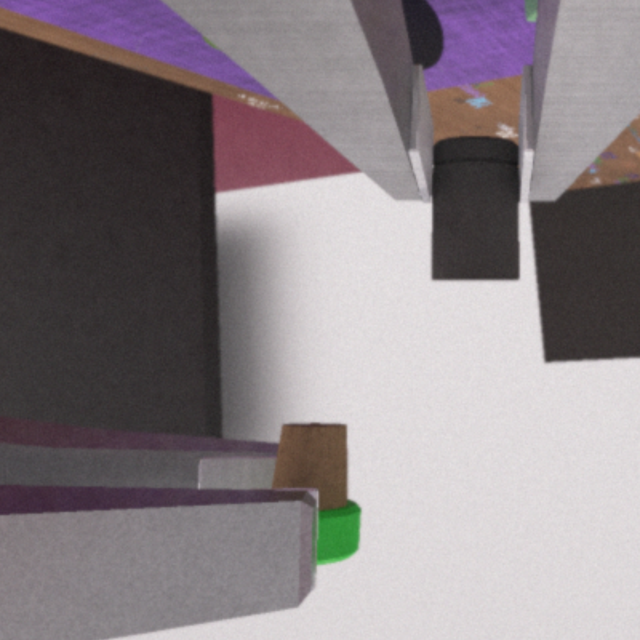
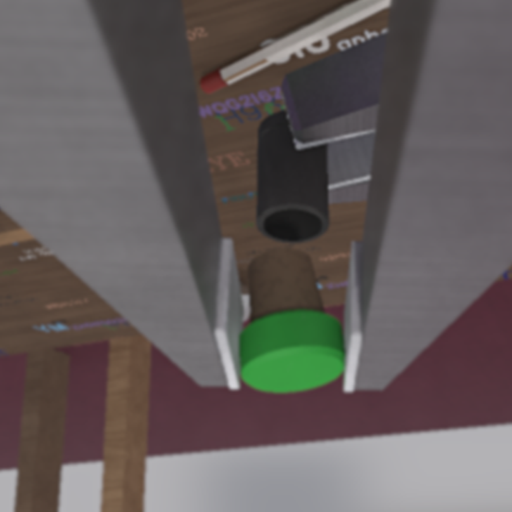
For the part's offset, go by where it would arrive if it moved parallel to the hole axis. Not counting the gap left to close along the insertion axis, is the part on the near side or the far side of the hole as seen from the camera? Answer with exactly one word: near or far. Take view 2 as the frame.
near
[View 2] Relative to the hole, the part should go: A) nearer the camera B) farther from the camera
B
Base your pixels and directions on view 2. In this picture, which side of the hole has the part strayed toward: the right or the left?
It has strayed toward the left.
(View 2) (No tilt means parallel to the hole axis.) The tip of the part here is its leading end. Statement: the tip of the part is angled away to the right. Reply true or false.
false
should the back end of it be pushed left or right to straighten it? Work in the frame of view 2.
left
